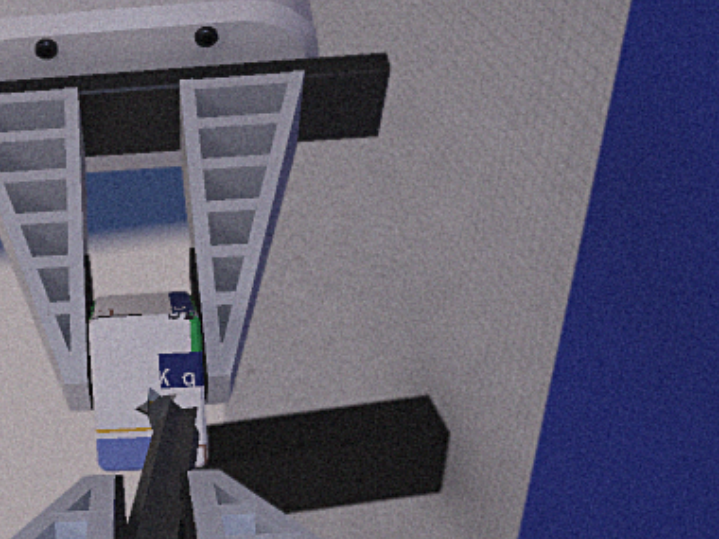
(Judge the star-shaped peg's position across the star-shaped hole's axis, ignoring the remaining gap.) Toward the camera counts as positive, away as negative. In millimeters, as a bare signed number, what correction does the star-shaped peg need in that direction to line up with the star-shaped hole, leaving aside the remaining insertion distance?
-0.8
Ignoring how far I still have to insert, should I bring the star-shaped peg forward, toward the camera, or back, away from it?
I should bring it back.
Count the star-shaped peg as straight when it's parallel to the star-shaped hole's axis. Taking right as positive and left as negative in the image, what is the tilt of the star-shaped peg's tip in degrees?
6°
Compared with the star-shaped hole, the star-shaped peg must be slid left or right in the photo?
Left
